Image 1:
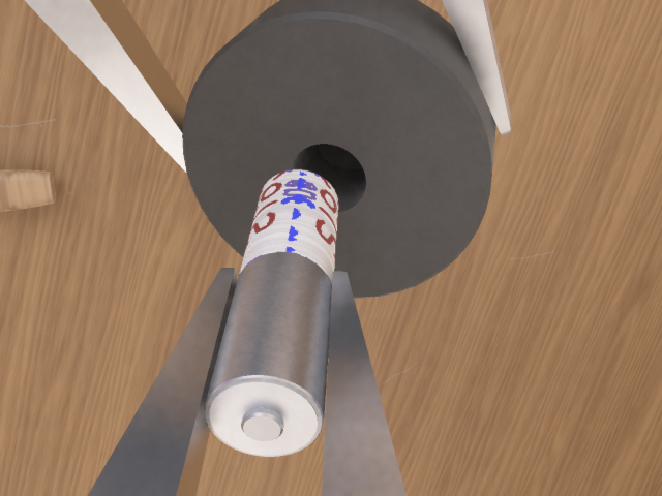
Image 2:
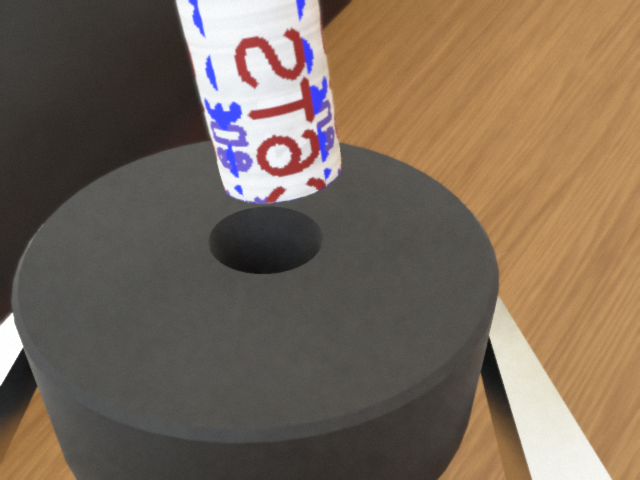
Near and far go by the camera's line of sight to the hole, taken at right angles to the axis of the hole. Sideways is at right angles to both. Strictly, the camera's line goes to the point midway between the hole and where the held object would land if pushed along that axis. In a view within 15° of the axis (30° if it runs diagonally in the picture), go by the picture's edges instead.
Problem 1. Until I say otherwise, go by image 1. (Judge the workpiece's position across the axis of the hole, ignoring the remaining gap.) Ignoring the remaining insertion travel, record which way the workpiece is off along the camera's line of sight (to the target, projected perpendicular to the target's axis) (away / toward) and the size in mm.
Away, 1.2 mm

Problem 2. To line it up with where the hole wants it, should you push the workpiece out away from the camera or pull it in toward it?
Pull in

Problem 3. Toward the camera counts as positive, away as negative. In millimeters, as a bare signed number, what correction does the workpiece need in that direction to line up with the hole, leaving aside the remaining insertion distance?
1.2

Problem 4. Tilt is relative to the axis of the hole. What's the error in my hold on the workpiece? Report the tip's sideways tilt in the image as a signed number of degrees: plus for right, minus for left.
-9.8°

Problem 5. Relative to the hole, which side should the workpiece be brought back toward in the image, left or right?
Right

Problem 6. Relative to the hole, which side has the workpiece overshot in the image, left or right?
Left
